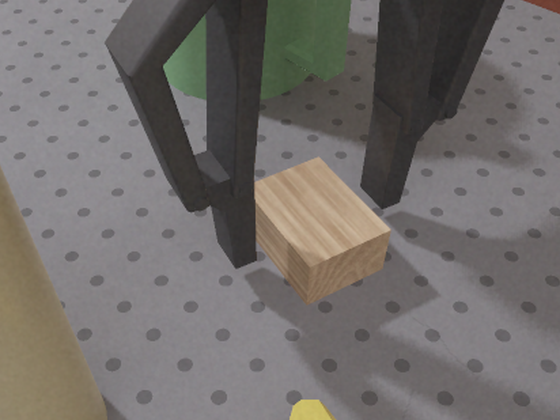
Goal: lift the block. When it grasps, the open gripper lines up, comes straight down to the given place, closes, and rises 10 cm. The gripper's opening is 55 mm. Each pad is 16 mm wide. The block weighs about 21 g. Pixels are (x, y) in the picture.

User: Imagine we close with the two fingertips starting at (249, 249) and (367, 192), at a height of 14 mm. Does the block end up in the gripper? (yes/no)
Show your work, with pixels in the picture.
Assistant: Way in: clear.
The fingers overlap it by 7 mm from their tips.
Width at the pads: 34 mm
Once gripped, the pads press on it head-on.
Weight: about 21 g
Center of mass: (312, 227), 1 mm horizontally from the middle of where it's gripped
The pads can hold that.
Answer: yes
